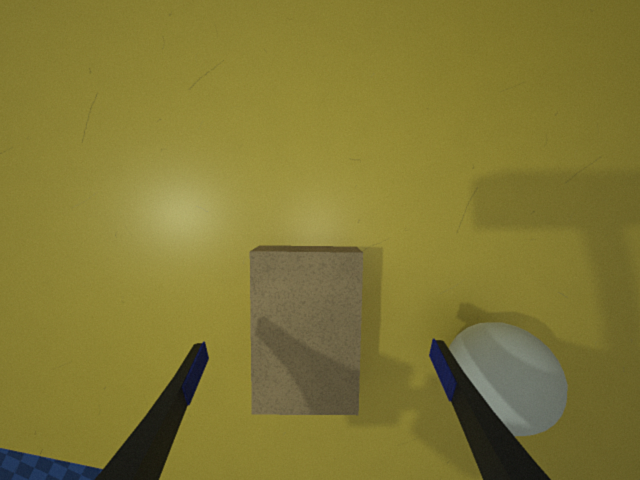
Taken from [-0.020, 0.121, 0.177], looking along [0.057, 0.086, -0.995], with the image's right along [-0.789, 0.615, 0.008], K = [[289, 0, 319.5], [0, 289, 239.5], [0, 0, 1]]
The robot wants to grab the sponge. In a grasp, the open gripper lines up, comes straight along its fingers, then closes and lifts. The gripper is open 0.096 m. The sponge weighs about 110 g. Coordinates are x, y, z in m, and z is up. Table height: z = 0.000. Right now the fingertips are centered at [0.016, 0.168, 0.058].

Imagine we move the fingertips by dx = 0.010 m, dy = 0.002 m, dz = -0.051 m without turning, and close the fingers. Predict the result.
It's held firmly, and lifts cleanly.

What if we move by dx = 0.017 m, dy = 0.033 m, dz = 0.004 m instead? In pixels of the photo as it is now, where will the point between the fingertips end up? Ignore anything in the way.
[334, 433]

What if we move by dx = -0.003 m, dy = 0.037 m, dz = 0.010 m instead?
[380, 423]

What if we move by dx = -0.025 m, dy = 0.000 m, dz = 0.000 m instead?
[364, 313]

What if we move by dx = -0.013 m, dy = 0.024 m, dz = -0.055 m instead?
[358, 323]
